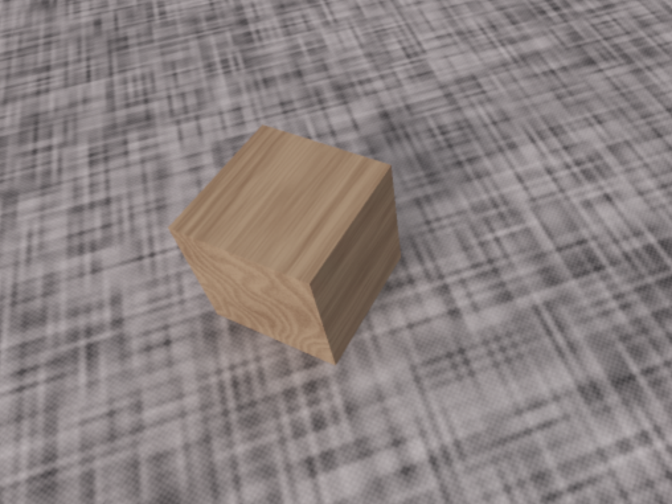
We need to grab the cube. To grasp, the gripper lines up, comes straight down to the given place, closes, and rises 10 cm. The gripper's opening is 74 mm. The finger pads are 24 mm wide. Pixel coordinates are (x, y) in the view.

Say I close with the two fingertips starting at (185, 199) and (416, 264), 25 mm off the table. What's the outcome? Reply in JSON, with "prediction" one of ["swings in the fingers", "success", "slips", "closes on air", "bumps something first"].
{"prediction": "success"}
